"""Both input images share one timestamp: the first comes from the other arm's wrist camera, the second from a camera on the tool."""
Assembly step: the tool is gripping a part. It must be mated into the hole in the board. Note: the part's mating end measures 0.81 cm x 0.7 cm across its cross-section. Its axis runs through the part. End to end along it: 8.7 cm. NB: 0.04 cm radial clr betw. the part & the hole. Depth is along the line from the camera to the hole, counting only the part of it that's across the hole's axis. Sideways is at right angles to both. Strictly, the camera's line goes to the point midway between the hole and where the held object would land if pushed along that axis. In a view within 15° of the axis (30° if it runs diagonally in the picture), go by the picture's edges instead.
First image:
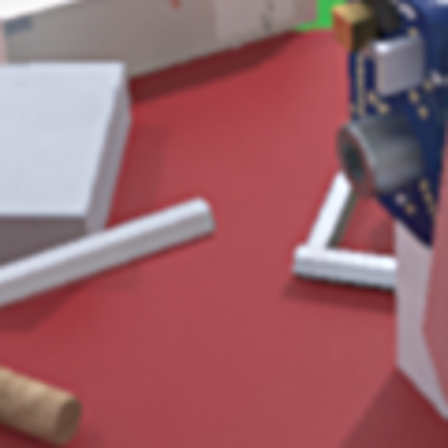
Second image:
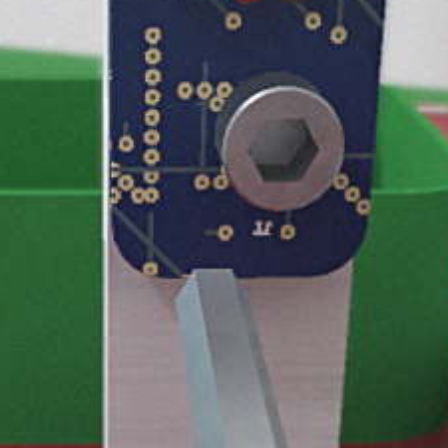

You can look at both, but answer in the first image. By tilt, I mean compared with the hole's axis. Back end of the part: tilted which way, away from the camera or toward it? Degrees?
Away from the camera, 2°
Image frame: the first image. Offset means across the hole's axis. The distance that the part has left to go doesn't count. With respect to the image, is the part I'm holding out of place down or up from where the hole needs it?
down
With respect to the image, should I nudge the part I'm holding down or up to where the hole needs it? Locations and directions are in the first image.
up
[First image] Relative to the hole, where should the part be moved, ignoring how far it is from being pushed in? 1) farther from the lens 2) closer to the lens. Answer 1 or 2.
2
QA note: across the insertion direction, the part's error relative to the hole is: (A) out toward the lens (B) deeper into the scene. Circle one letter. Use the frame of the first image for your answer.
B
